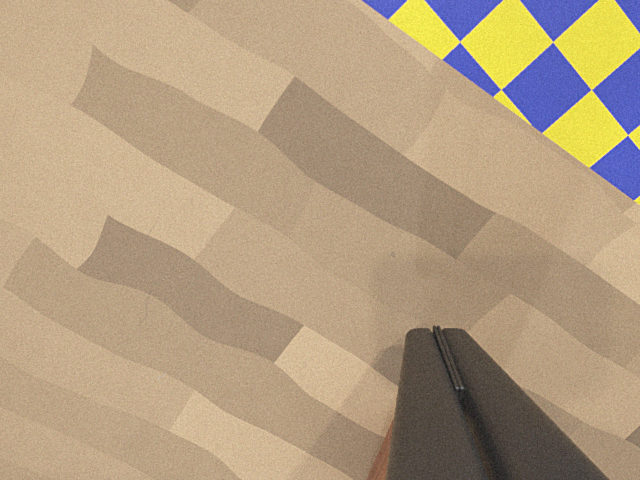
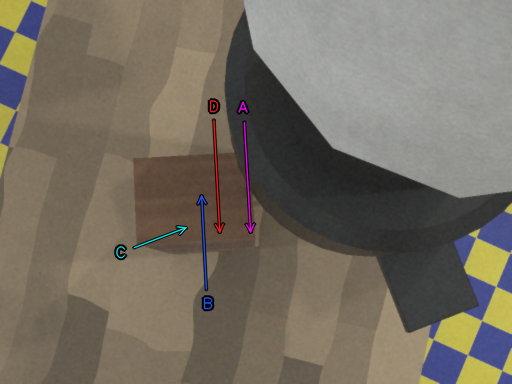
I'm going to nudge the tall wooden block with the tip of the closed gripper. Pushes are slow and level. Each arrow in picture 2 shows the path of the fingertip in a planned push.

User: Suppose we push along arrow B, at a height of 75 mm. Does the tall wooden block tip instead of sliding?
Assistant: Yes.
